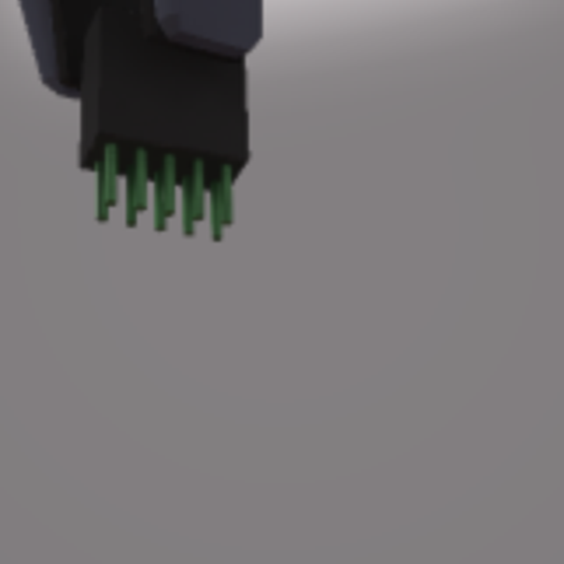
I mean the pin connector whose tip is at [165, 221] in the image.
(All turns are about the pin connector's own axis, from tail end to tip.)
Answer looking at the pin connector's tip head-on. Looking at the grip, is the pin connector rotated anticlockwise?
yes
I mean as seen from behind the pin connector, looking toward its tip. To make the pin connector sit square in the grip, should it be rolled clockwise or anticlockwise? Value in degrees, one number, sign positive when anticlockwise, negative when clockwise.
26
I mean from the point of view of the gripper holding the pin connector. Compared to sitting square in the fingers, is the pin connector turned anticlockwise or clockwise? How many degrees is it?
26° clockwise
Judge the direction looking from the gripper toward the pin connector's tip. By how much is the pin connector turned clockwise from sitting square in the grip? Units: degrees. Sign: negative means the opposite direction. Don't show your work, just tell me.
26
